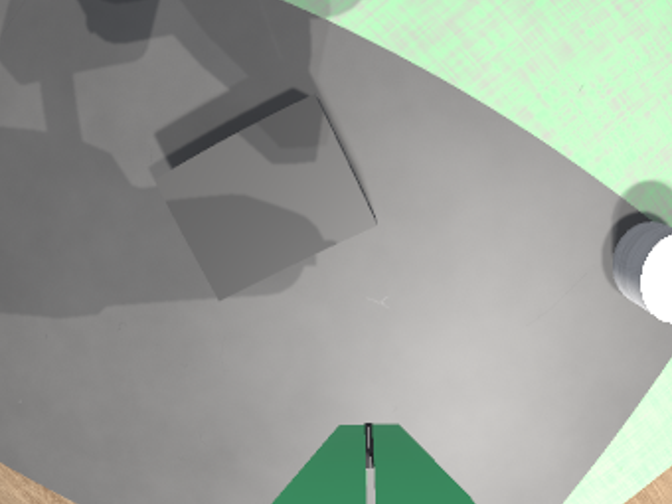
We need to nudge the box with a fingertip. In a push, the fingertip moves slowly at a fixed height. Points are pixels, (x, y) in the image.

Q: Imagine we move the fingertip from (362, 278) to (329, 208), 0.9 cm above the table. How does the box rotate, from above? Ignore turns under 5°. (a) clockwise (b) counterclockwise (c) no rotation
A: b
